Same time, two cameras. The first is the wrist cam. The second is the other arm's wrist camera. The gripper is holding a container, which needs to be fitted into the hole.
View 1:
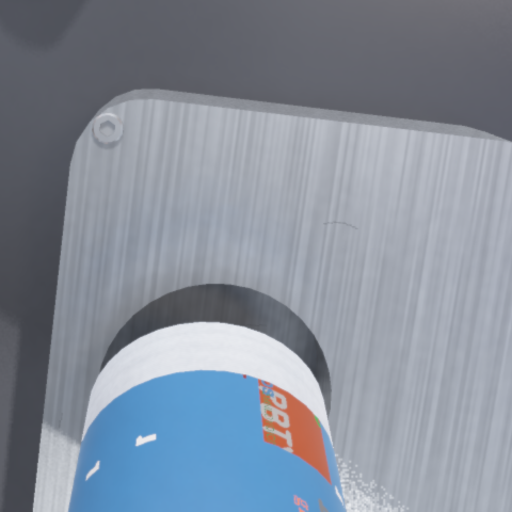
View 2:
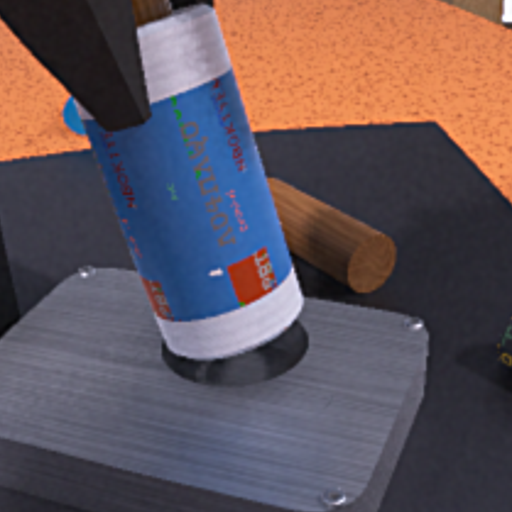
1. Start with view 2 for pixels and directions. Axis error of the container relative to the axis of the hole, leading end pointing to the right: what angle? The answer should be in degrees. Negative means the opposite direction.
+13.6
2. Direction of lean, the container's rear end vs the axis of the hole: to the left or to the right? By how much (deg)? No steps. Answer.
Left, 13.6°
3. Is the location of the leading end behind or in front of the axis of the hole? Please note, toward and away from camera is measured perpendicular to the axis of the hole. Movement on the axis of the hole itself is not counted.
Behind
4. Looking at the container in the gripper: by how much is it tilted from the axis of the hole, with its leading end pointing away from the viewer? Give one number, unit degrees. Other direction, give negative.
-7.2
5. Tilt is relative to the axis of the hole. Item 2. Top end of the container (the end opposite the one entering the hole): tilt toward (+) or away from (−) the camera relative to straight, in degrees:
-7.2°
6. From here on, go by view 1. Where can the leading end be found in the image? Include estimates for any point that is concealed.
(206, 410)
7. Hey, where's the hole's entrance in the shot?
(214, 397)
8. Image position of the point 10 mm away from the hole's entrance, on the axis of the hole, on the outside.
(217, 428)
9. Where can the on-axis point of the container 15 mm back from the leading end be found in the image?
(206, 486)
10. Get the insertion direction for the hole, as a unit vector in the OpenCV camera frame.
[-0.03, -0.11, 0.99]
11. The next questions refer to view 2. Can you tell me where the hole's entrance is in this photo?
(234, 342)
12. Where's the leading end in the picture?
(236, 325)
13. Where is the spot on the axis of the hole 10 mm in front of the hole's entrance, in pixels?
(232, 311)
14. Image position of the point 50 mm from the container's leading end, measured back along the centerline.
(177, 154)
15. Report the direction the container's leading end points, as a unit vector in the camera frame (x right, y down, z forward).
[0.24, 0.80, 0.55]
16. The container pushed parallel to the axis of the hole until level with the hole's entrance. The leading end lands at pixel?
(237, 339)
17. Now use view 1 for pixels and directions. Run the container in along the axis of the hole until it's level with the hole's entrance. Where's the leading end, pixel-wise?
(204, 396)
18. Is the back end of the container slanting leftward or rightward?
It slants leftward.
